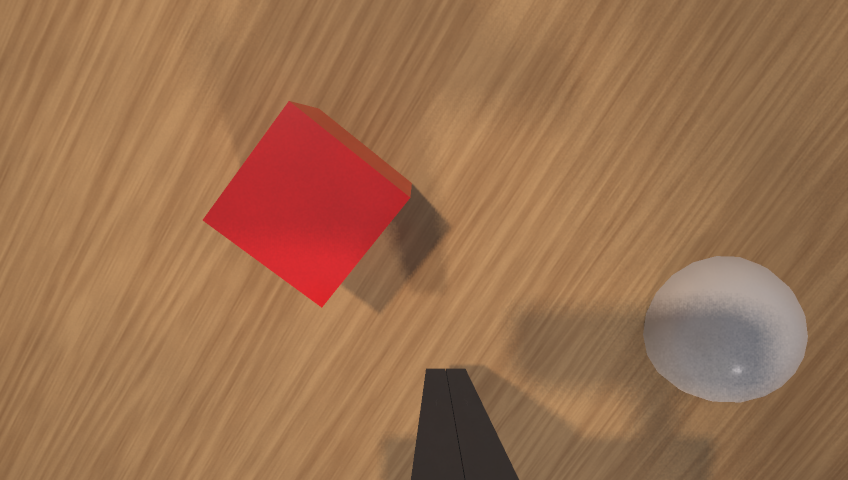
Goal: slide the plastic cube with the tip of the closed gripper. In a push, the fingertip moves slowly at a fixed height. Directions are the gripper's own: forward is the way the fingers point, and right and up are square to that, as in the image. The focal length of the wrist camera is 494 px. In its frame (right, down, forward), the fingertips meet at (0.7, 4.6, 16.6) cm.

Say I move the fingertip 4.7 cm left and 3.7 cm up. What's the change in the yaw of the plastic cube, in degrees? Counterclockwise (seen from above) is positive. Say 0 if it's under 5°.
-28

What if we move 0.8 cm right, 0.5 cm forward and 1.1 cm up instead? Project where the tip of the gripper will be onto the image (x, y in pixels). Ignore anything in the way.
(467, 338)

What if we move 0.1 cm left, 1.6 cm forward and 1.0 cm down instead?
(439, 379)

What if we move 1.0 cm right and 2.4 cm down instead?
(472, 440)
